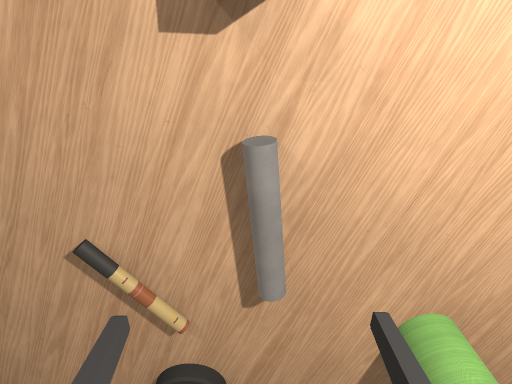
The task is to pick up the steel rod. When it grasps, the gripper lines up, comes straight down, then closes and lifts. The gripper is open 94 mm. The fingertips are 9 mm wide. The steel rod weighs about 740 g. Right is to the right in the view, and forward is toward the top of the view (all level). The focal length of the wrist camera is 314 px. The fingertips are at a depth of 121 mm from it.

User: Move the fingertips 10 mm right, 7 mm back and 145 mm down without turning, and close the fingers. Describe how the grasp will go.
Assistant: It slips out of the fingers as they lift.

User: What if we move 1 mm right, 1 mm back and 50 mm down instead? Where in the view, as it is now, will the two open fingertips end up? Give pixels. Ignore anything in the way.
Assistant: (164, 247) and (340, 245)

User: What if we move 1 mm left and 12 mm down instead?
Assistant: (137, 298) and (360, 295)

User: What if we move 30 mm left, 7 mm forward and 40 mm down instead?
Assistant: (91, 245) and (284, 243)
